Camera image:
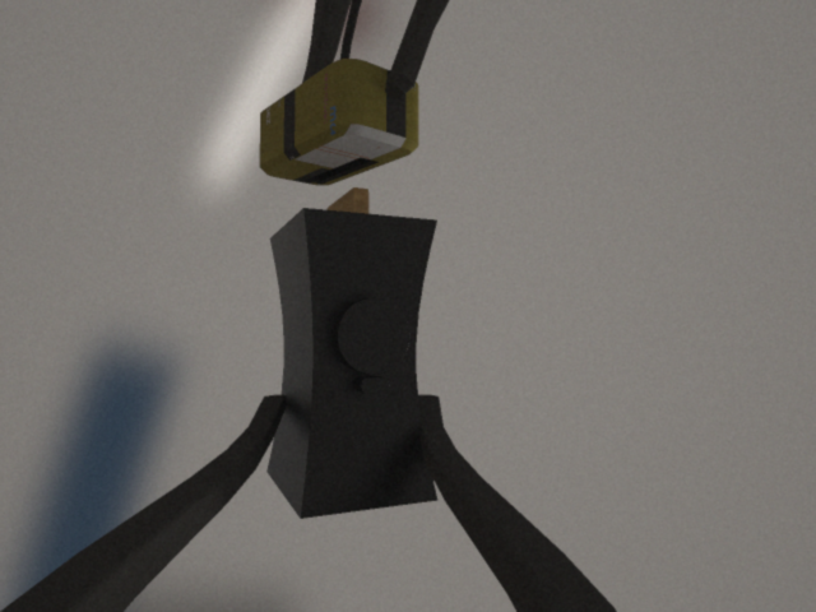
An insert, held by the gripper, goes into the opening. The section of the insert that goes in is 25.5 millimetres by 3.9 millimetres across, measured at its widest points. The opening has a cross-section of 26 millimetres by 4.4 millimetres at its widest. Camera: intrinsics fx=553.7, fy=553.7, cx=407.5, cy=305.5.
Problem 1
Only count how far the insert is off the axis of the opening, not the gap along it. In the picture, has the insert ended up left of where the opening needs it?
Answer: No
